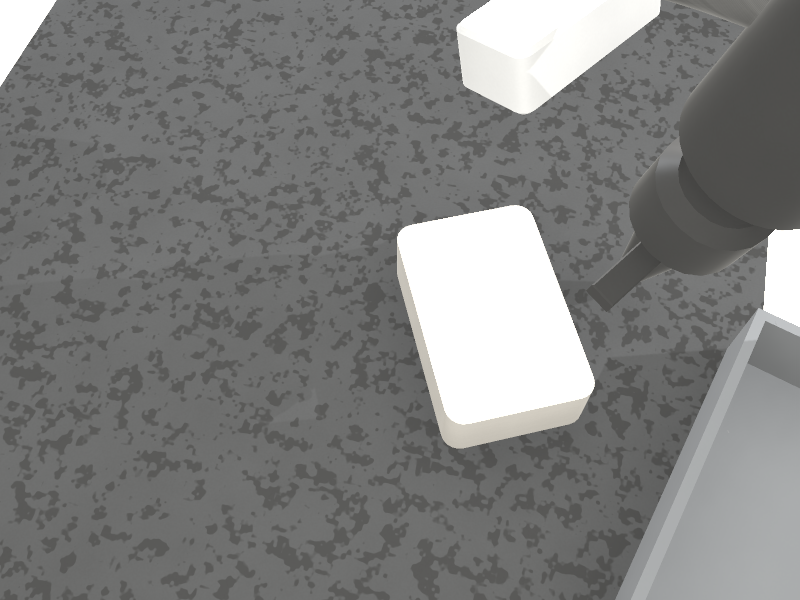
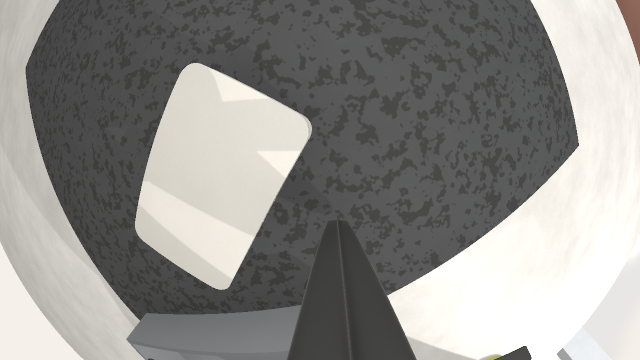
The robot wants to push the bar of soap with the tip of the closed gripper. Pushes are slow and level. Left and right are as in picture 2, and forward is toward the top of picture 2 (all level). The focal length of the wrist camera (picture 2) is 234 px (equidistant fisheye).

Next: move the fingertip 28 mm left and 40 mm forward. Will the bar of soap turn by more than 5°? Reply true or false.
true

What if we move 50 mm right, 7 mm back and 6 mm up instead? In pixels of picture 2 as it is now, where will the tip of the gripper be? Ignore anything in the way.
(437, 237)
